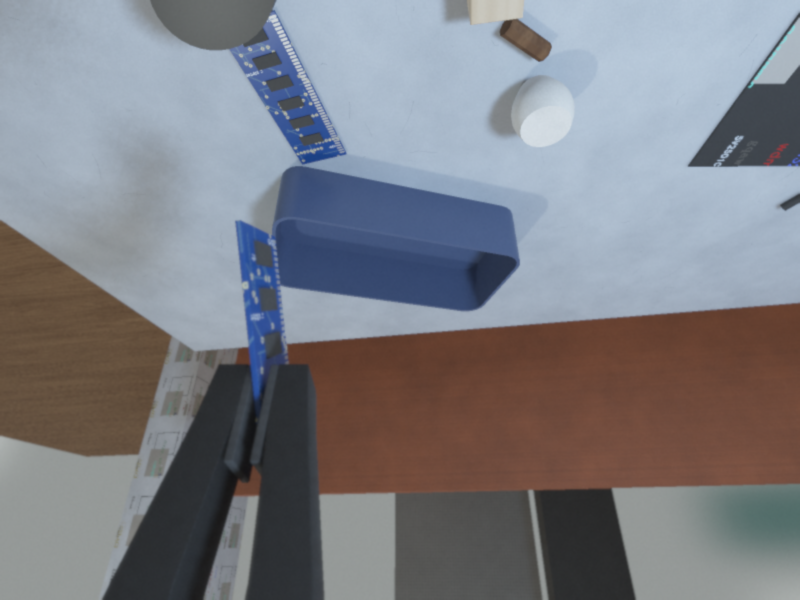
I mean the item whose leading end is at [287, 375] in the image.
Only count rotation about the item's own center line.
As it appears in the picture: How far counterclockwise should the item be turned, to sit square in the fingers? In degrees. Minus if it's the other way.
-6.0
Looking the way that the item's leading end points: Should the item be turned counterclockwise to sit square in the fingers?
no
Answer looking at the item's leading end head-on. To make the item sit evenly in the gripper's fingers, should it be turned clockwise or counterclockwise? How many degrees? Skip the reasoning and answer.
6.0 degrees counterclockwise
